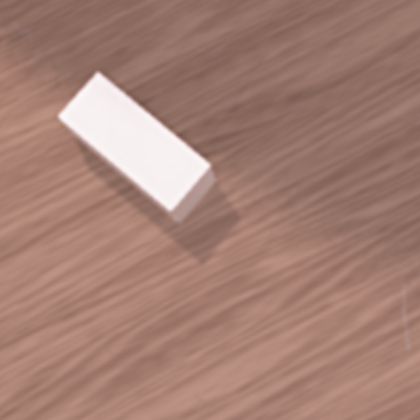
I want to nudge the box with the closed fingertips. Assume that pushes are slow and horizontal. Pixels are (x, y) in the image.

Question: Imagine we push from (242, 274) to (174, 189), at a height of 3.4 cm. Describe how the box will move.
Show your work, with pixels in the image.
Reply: In the image, it goes mostly up.
The center of mass is at (139, 149). Projected to the push's height, it's at (135, 144).
The push's line passes through the center of mass.
Pushing up, through the center of mass, slides it with almost no turn.
Answer: It slides along with almost no turn.
